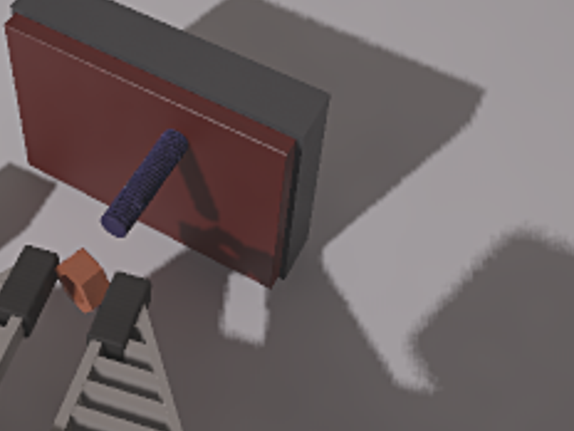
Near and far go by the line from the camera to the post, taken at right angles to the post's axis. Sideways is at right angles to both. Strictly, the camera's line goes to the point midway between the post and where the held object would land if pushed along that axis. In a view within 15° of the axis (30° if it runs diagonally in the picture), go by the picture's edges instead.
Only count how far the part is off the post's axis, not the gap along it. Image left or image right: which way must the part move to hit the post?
Image left

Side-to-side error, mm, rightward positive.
2.6 mm

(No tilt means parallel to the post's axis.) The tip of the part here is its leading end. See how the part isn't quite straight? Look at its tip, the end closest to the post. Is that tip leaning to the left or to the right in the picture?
Right

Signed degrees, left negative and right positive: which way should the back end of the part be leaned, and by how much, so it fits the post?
+16°
